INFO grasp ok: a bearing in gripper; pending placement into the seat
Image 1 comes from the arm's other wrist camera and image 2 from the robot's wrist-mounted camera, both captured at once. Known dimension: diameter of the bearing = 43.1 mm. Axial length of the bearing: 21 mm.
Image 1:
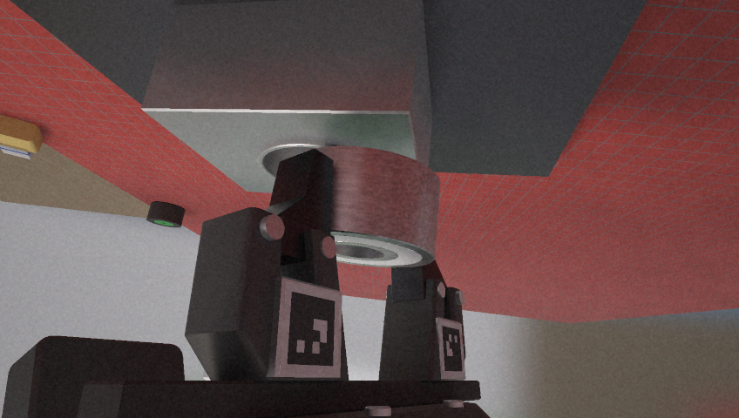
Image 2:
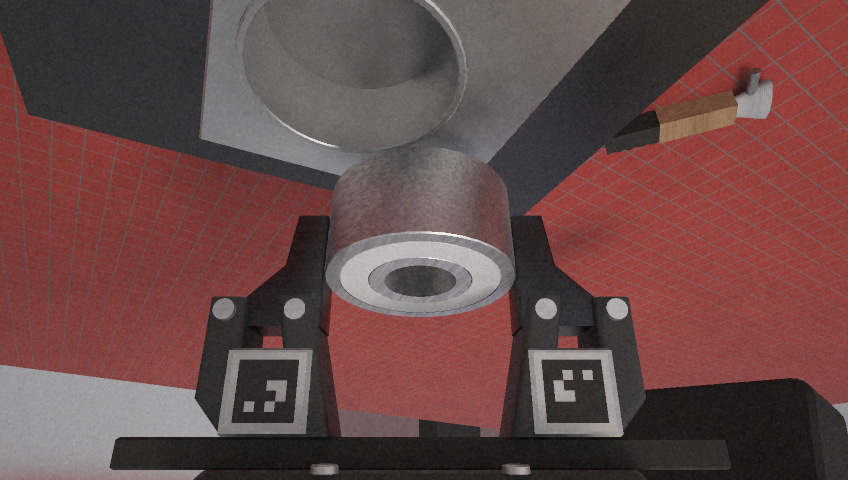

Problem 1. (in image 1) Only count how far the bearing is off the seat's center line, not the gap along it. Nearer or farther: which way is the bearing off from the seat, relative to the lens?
Nearer
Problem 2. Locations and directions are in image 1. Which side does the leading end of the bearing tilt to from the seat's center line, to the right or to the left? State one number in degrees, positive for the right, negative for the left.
0
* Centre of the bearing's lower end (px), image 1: (364, 179)
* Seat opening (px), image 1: (323, 174)
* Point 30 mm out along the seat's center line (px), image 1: (310, 256)
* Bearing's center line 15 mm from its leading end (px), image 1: (358, 229)
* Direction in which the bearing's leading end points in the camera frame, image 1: [0.12, -0.95, 0.29]
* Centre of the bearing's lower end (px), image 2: (420, 204)
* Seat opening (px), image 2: (353, 80)
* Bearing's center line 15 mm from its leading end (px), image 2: (420, 257)
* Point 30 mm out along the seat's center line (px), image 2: (341, 198)
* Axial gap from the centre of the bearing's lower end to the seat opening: 10.9 mm
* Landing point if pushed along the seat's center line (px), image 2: (420, 170)
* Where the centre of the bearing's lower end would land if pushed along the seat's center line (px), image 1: (369, 145)
